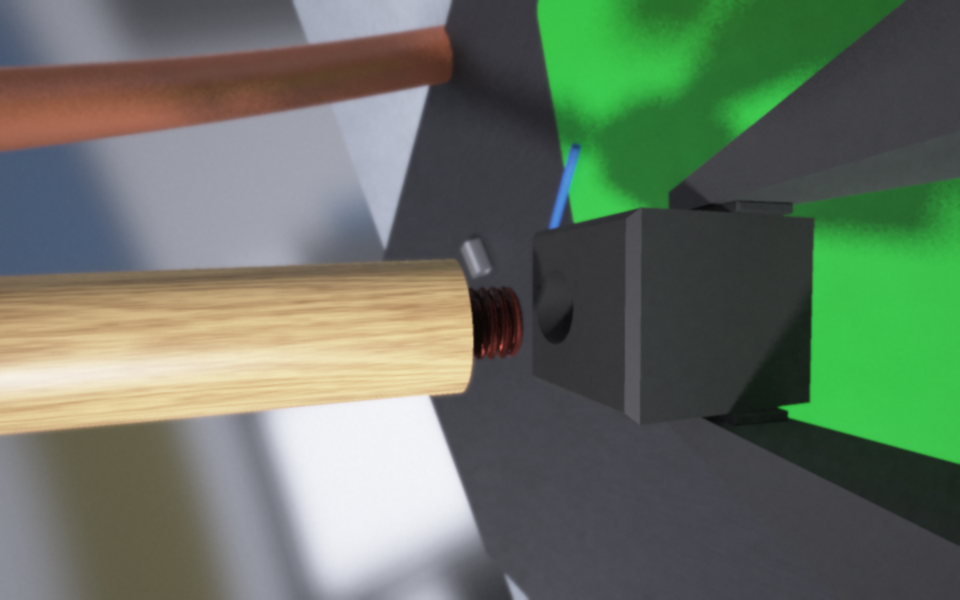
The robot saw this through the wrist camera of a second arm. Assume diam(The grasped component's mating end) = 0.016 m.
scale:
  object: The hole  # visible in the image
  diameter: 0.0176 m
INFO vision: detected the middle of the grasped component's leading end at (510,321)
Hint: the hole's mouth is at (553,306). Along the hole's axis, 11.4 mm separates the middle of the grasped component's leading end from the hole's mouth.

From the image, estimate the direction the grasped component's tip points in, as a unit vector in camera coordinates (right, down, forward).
[0.96, -0.05, 0.28]
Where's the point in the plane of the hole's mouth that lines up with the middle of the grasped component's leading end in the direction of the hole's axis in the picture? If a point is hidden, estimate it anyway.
(556,320)
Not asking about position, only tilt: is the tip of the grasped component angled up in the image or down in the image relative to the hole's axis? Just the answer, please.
up
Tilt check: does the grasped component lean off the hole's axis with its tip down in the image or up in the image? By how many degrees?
up, 2 degrees
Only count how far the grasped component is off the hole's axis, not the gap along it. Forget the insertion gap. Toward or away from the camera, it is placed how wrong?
Too much toward the camera
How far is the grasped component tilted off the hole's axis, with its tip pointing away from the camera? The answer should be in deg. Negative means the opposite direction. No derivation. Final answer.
-3
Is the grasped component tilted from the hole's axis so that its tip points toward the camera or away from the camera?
toward
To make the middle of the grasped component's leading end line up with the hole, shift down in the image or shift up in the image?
up
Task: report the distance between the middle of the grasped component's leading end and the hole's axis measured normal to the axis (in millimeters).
3 mm
